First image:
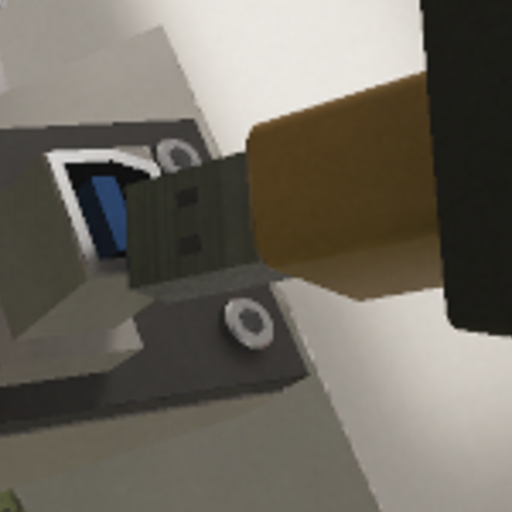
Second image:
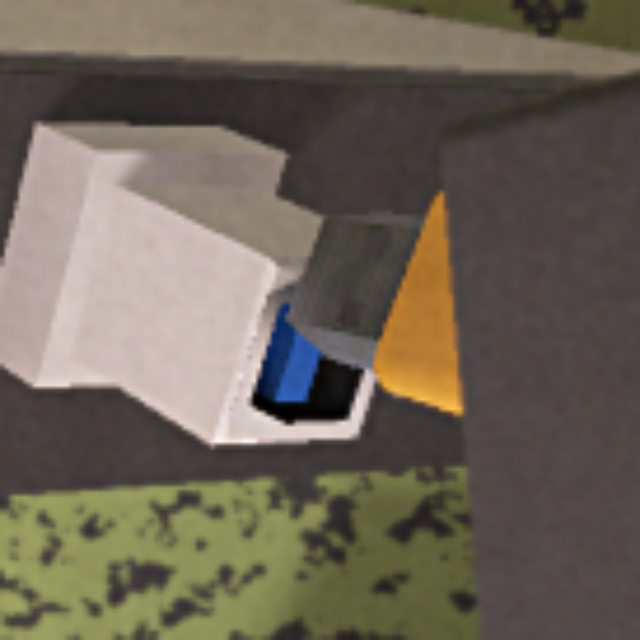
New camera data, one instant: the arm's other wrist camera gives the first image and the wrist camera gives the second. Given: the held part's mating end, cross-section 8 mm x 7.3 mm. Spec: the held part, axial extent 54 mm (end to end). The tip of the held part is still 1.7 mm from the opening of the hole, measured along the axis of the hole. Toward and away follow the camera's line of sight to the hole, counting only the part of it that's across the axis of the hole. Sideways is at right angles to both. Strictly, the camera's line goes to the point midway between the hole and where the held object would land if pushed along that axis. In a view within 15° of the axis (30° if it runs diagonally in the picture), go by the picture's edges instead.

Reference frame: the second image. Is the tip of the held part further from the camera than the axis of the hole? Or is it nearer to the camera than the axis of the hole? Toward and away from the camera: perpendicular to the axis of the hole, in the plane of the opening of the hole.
Nearer
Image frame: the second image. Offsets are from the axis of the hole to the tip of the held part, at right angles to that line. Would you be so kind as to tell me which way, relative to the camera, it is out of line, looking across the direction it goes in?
Toward the camera
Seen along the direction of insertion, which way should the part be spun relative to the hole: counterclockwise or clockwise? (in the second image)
It should be spun counterclockwise.
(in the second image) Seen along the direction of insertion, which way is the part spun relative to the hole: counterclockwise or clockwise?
It's spun clockwise.
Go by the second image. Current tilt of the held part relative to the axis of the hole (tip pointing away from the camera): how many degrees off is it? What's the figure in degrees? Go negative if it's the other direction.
+20
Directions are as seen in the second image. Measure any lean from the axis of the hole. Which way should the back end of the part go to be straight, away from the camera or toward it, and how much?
Away from the camera, 20 degrees.
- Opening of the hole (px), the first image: (121,207)
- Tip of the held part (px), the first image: (156,249)
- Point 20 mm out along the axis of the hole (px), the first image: (281,66)
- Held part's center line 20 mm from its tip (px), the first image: (418,186)
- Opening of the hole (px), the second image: (317,354)
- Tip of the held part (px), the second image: (362,288)
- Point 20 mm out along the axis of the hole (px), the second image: (638,523)
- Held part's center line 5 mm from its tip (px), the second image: (419,299)
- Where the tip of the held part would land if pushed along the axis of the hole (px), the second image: (339,277)
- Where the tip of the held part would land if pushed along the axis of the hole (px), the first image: (144,259)
